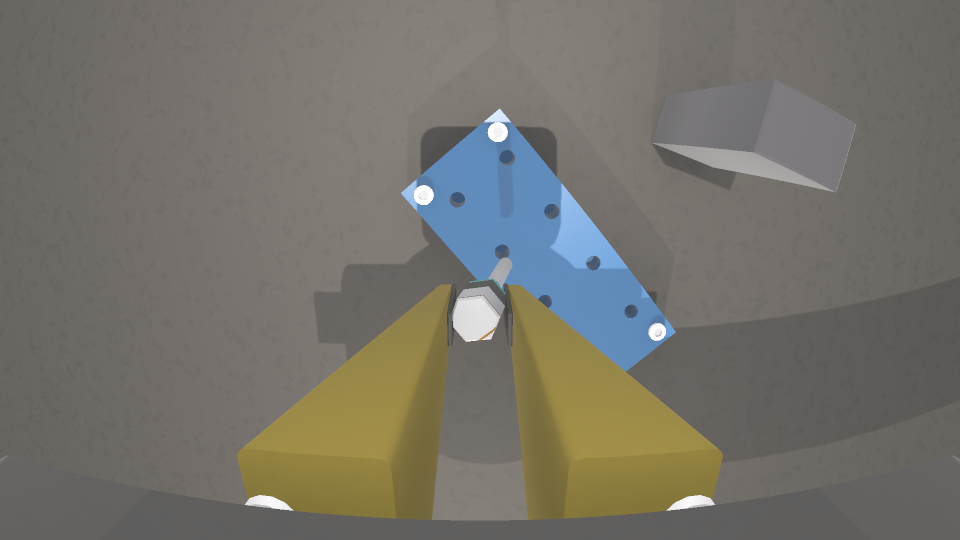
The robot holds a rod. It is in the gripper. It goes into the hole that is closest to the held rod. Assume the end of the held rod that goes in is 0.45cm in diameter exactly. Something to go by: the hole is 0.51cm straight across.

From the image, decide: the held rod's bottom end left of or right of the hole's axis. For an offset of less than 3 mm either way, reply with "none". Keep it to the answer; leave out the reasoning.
none
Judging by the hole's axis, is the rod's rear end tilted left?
Yes
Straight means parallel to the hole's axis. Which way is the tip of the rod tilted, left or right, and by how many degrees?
Right, 11 degrees
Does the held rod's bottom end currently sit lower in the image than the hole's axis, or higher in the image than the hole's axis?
Lower
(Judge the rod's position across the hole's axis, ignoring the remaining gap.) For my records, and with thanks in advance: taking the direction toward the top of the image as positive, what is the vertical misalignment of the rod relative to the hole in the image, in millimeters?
-2.0 mm
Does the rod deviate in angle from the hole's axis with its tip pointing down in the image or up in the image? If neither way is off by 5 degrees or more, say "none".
none
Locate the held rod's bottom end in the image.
[505, 264]
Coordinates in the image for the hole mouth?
[502, 252]
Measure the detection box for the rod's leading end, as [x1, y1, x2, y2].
[498, 257, 512, 271]
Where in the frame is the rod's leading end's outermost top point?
[505, 257]
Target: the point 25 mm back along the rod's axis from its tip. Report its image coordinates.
[492, 286]
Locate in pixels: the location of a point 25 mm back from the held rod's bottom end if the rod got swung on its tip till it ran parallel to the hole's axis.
[509, 286]
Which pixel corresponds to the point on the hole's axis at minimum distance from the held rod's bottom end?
[503, 258]
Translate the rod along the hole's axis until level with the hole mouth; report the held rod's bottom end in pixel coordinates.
[504, 257]
